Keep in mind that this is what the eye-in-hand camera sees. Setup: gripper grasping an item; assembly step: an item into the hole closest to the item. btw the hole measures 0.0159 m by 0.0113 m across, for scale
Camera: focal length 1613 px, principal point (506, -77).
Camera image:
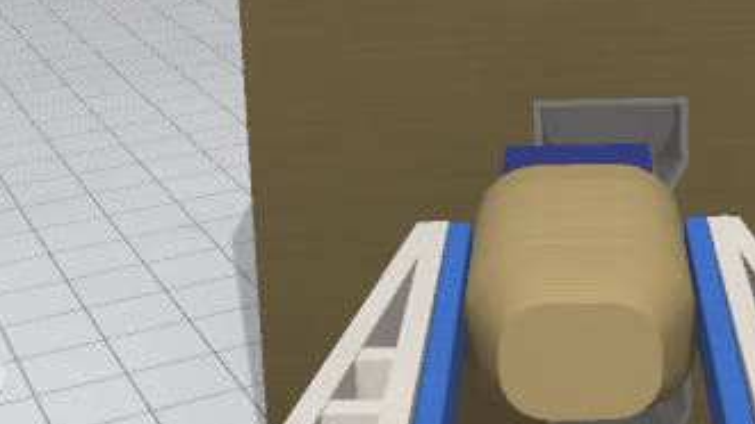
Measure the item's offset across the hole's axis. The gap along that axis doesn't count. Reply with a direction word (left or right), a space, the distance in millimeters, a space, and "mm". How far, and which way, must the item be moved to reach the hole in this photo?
right 4.0 mm

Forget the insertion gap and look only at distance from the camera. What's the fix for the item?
Move it toward the camera.
